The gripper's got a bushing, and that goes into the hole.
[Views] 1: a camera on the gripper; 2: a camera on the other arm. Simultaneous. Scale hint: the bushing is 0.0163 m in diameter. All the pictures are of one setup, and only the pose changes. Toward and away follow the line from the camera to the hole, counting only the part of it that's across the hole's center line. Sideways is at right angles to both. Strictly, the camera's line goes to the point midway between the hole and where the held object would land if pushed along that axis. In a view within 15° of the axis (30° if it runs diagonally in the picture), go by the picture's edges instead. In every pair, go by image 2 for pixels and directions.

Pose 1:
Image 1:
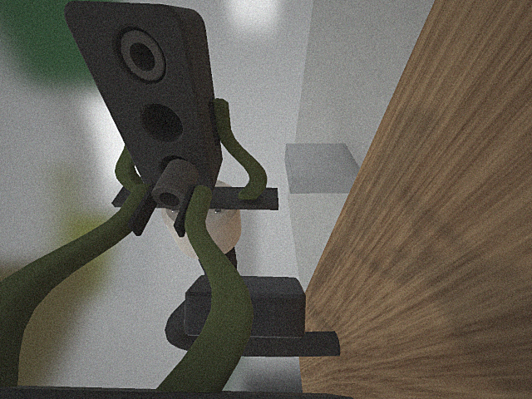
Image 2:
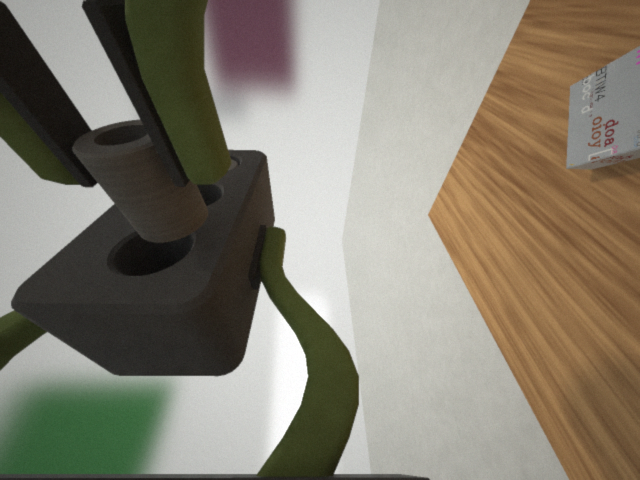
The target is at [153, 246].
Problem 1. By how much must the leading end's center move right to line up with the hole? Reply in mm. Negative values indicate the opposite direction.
-7.0
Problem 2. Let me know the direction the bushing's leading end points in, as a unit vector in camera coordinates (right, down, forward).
[0.02, 0.68, 0.74]

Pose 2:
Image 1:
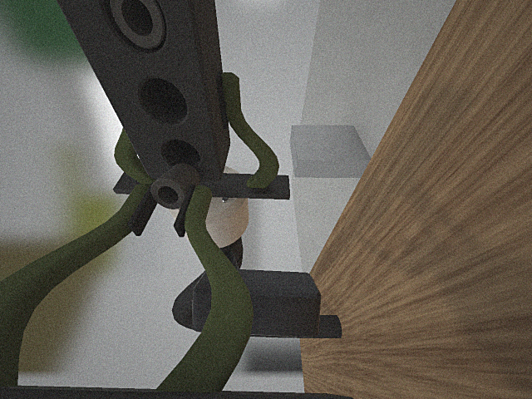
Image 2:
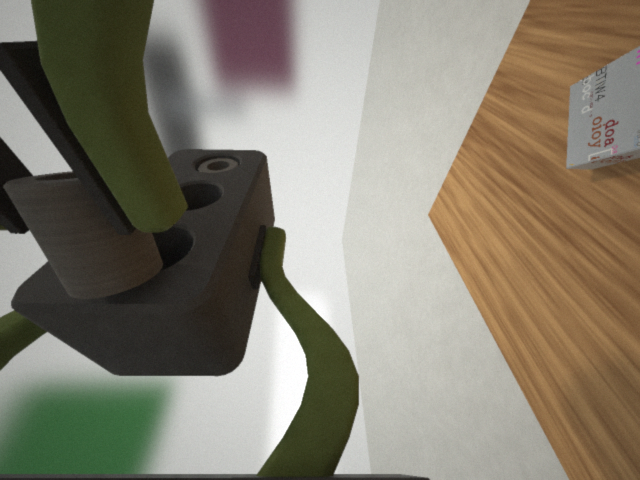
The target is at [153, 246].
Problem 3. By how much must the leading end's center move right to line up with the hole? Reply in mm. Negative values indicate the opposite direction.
8.8
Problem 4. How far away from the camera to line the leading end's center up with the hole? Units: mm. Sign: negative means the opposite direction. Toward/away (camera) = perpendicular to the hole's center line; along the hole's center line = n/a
7.7
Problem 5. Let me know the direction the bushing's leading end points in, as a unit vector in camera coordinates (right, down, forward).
[0.02, 0.90, 0.44]

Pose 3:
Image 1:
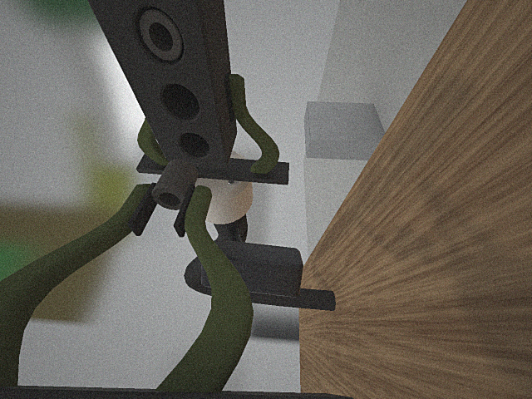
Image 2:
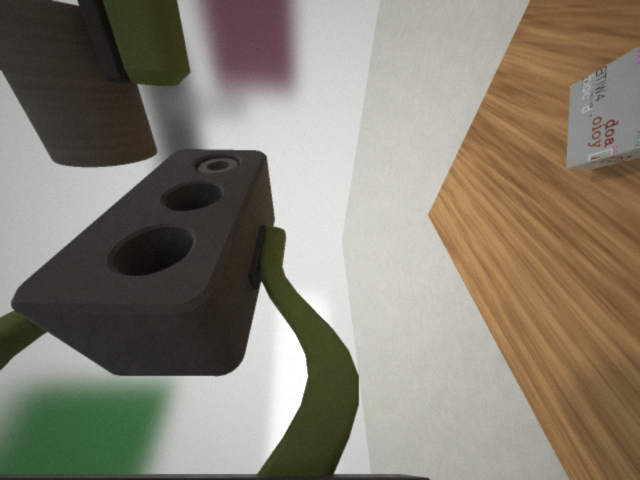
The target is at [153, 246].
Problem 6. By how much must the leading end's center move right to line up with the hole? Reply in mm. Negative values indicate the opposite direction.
-1.8
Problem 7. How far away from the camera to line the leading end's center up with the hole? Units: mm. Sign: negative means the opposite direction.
-0.4
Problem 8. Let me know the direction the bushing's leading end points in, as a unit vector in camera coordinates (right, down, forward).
[-0.08, 0.80, 0.59]

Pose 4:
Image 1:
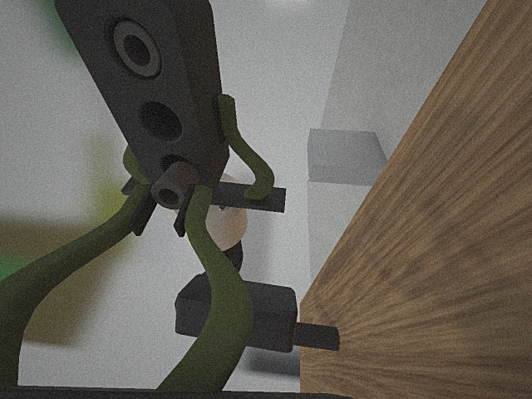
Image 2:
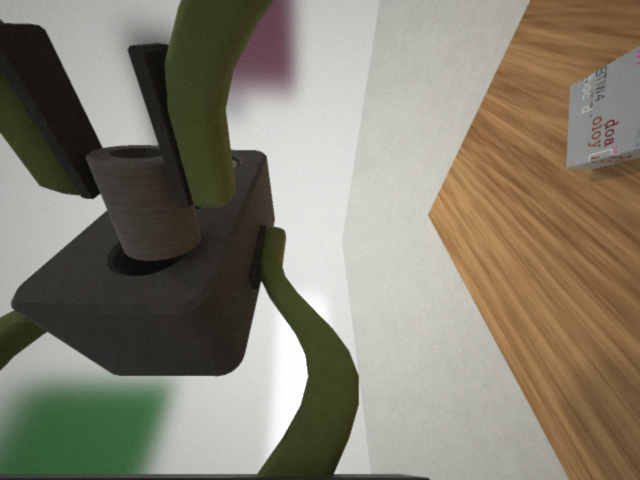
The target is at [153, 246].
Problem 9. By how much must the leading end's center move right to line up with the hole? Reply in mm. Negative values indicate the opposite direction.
-2.7
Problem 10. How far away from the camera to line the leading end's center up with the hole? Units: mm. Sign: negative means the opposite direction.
3.8
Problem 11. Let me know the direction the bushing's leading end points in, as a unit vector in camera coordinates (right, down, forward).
[-0.10, 0.84, 0.53]
